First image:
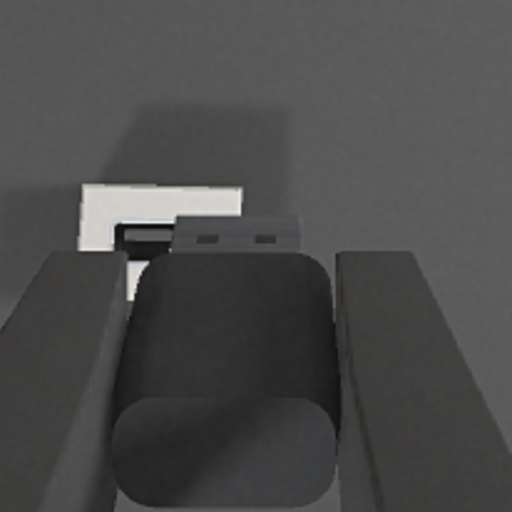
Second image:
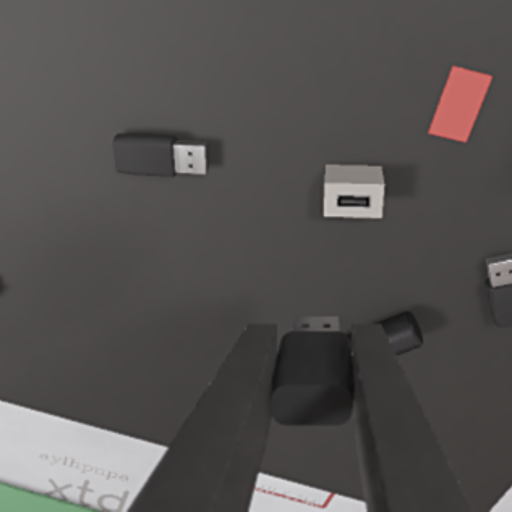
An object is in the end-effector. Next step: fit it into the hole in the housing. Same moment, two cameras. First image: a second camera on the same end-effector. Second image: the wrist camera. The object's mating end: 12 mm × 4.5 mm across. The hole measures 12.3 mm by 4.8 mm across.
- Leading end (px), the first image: (238, 237)
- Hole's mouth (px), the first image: (159, 243)
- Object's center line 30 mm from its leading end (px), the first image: (226, 417)
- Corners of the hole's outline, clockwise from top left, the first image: (115, 222), (204, 225), (203, 263), (112, 261)
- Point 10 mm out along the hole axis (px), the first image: (153, 245)
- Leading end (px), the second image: (316, 324)
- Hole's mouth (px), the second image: (353, 201)
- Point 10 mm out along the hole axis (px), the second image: (354, 216)
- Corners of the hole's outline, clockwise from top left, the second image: (337, 195), (370, 196), (369, 207), (337, 206)
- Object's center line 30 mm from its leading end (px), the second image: (312, 392)
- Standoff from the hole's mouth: 56.8 mm
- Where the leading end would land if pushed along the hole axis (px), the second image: (323, 206)
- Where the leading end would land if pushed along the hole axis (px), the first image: (241, 224)

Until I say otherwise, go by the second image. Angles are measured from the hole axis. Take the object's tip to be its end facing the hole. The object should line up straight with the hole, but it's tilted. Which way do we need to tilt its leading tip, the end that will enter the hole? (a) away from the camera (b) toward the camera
b

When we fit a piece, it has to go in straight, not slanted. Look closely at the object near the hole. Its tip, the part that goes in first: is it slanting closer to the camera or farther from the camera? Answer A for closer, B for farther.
B

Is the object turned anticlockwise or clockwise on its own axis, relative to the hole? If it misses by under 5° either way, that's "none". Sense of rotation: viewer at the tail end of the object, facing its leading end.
none

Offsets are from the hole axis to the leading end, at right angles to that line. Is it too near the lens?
No

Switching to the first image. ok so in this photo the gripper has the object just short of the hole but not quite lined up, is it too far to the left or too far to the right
too far to the right

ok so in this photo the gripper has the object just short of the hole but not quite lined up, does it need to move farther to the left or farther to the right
farther to the left
